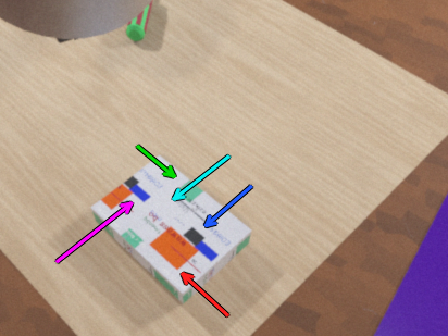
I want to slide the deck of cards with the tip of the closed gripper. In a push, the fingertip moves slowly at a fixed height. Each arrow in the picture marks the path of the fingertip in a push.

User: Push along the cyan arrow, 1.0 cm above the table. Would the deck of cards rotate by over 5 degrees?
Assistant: Yes

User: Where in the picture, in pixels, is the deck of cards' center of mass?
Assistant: (170, 225)

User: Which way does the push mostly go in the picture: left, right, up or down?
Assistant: left

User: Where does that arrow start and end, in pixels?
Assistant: From (228, 156) to (174, 198)
